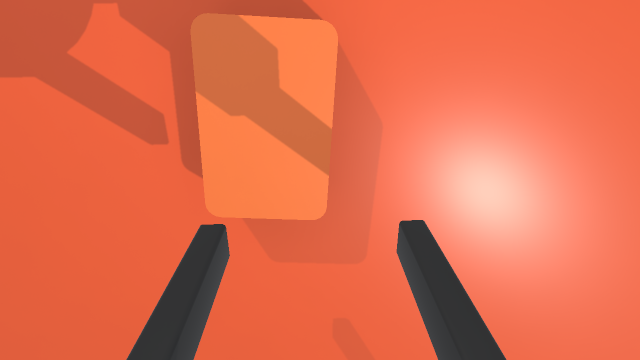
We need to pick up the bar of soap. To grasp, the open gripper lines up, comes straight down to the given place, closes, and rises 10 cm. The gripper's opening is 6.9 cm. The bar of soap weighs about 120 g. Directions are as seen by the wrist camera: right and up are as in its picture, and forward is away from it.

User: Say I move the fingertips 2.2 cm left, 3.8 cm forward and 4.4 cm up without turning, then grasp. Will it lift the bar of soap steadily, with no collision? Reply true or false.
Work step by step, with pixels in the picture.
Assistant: Open fingertips: (205, 141) and (338, 139)
Their height above the table: 0.7 cm
Way in: clear.
The fingers overlap it by 2.0 cm from their tips.
Width at the pads: 6.0 cm
Once gripped, the pads press on it head-on.
Weight: about 120 g
Center of mass: (268, 121), 1.1 cm horizontally from the middle of where it's gripped
The pads can hold that.
Answer: true

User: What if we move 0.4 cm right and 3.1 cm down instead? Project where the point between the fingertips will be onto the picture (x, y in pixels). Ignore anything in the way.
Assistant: (321, 313)

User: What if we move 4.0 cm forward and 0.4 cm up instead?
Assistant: (314, 218)
